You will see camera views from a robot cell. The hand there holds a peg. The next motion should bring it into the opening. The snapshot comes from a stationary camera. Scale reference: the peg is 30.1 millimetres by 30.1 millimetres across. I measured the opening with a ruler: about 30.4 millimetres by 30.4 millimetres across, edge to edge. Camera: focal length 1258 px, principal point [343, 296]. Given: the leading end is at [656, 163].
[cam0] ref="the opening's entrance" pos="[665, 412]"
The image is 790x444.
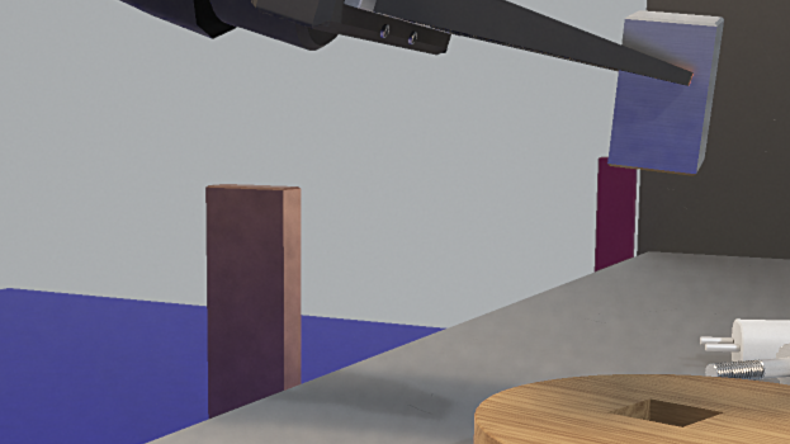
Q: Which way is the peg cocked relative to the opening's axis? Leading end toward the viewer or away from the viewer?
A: away
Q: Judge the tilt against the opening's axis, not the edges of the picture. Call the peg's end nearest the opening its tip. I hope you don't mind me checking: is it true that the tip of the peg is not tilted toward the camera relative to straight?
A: Yes
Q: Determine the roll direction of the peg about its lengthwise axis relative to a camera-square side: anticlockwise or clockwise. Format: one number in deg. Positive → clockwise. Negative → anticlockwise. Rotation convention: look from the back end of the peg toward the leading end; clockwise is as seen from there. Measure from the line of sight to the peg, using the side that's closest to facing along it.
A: 6
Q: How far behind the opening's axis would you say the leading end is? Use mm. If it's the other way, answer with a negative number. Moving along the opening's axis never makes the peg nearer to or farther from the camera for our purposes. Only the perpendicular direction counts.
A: 3.9
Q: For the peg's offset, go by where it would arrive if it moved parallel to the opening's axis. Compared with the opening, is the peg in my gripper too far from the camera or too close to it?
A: It's too far from the camera.
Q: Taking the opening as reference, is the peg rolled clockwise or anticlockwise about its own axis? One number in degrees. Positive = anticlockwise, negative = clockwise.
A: 24
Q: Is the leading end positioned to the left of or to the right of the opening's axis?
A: left
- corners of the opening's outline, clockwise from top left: [606, 412], [650, 398], [724, 412], [682, 427]
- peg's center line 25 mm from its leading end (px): [665, 93]
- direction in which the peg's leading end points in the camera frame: [-0.05, 0.95, 0.31]
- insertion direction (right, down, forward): [0.00, 0.99, 0.15]
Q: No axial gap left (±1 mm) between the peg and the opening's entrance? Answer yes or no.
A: no
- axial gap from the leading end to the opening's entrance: 89.1 mm
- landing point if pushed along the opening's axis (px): [646, 408]
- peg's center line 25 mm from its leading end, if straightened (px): [659, 92]
